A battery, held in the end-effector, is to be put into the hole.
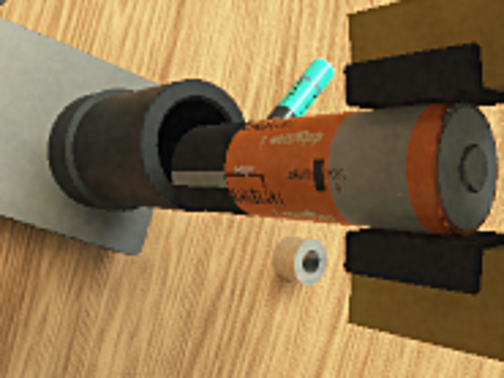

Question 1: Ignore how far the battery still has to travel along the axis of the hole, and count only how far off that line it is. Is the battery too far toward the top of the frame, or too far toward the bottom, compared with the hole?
Too far toward the bottom

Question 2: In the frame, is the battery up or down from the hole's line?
It's down from the line in the frame.

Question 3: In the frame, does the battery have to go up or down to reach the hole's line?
It has to go up in the frame.
